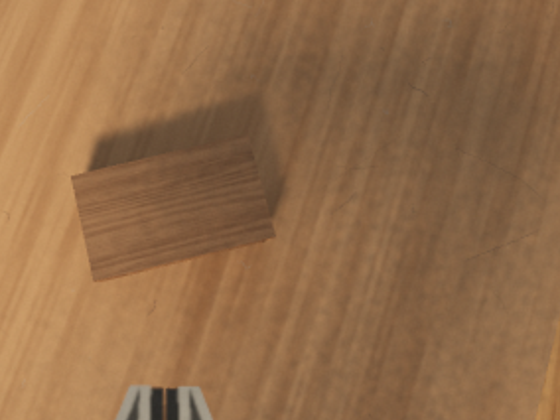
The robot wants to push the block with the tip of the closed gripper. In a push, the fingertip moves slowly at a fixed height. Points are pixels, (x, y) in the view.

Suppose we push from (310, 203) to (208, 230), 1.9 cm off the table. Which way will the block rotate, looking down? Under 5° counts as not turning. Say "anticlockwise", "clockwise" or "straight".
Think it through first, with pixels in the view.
In the view, it goes mostly left.
The center of mass is at (171, 210).
The push's line passes below the center of mass.
Pushing left, below the center of mass, turns it clockwise.
Answer: clockwise
